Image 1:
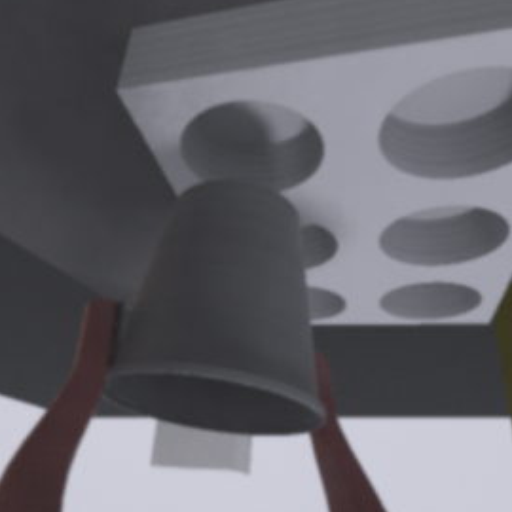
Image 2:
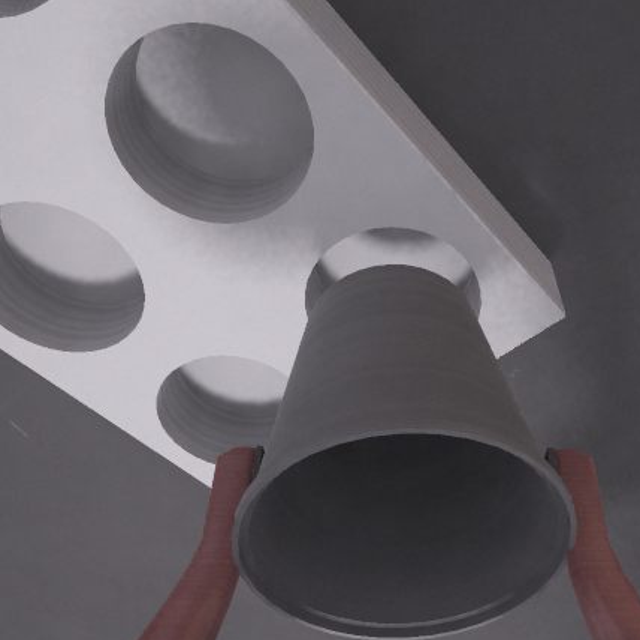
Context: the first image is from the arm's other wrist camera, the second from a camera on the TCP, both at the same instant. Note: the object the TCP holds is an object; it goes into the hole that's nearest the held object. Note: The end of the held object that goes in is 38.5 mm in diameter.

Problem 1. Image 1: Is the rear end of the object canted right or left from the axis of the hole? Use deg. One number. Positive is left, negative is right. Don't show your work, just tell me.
3
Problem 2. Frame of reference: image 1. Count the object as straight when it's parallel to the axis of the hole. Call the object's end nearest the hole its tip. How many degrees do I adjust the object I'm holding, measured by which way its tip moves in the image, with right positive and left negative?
-3°
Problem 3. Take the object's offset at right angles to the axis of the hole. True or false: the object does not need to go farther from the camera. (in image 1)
True
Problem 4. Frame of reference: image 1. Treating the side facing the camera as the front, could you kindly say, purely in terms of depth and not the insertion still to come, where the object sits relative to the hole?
Behind it
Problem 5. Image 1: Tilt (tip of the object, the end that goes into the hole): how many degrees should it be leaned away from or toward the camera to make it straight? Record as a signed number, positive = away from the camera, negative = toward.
-2°
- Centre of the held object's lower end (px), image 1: (236, 219)
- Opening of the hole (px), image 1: (250, 153)
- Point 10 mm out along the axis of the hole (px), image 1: (248, 179)
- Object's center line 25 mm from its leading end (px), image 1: (225, 293)
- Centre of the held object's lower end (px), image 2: (391, 336)
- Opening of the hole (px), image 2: (392, 305)
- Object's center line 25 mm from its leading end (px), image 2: (396, 414)
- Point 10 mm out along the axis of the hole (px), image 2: (392, 329)
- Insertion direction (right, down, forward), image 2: [0.01, -0.61, 0.79]
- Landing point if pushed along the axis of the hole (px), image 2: (393, 284)
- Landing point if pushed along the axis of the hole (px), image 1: (240, 164)
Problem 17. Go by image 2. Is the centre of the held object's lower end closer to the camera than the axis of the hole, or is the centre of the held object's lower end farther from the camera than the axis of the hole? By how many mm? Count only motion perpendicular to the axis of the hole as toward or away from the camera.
6 mm closer
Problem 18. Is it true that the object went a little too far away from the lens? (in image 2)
No
